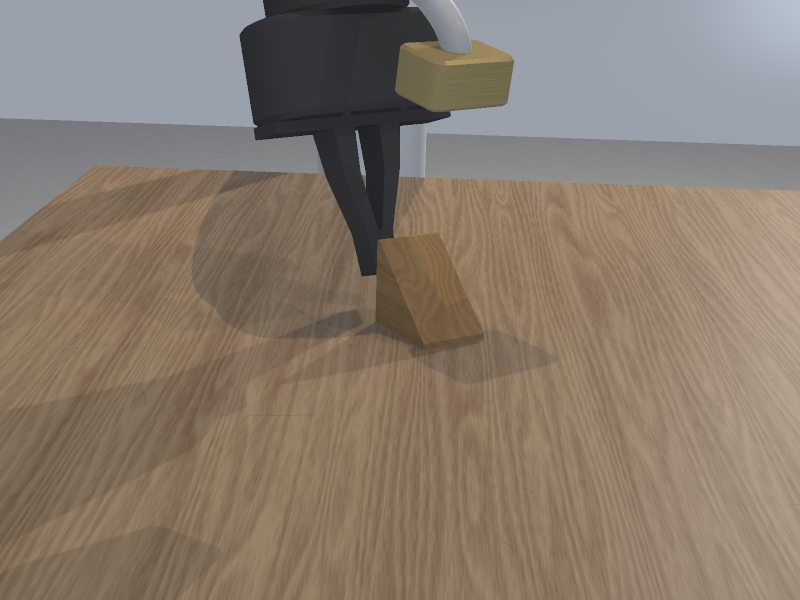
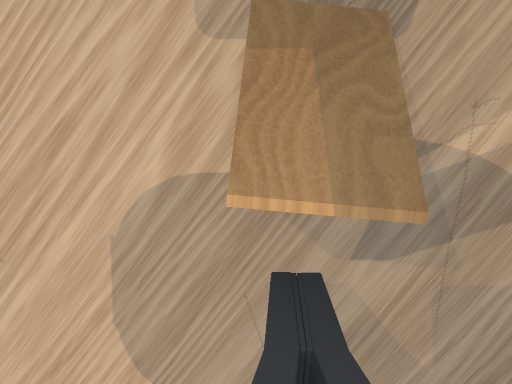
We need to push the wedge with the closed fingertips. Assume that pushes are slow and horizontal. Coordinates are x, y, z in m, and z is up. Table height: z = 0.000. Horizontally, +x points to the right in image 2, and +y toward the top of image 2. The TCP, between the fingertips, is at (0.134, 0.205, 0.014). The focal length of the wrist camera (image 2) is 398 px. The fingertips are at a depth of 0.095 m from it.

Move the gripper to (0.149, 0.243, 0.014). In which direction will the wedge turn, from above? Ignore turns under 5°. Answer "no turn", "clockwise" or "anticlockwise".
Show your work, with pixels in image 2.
The push goes from (294, 297) to (364, 136).
In image 2, it goes mostly up.
The center of mass is at (313, 122).
The push's line passes right of the center of mass.
Pushing up, right of the center of mass, turns it counterclockwise.
Answer: anticlockwise

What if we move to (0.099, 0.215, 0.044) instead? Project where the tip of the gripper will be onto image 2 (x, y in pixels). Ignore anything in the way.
(100, 312)
